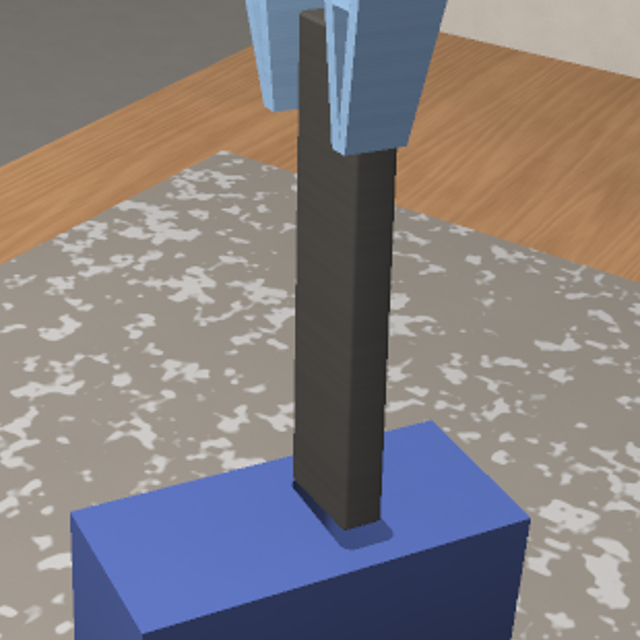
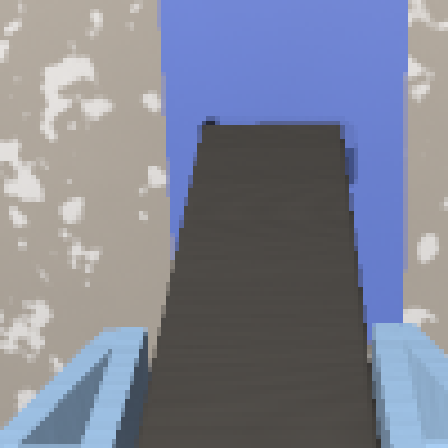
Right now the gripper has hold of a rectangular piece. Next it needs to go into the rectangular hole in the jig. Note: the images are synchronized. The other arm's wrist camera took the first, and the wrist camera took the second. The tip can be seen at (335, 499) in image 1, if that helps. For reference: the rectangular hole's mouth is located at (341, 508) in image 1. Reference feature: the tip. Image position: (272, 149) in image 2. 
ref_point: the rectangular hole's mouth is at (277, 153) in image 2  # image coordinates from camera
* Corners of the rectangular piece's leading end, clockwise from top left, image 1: (295, 479), (327, 471), (377, 521), (344, 530)
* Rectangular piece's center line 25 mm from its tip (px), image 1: (338, 387)
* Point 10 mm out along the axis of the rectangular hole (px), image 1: (344, 467)
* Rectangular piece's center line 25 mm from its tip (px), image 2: (269, 209)
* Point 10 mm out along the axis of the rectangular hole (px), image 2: (271, 175)
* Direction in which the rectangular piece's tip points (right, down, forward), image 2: [0.00, -0.34, 0.94]
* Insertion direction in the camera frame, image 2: [0.09, -0.34, 0.94]
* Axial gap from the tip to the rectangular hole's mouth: 3 mm
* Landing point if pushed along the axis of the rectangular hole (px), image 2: (274, 142)
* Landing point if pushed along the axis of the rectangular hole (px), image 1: (334, 512)

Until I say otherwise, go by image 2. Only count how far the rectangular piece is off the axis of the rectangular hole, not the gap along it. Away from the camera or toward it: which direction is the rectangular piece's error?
Toward the camera.

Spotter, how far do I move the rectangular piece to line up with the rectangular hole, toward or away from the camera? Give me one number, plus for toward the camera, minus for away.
-2 mm

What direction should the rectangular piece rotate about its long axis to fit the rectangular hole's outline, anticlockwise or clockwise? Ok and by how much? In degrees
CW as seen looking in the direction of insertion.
0 degrees

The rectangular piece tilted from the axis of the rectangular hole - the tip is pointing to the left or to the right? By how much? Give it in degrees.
5 degrees left

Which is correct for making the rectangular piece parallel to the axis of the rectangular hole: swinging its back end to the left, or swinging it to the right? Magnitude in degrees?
5 degrees left

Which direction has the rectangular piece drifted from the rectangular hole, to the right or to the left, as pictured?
It has drifted to the left.

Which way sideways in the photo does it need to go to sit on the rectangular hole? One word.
right

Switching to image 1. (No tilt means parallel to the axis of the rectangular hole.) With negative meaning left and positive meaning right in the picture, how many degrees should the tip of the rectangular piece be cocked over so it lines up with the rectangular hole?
-2°
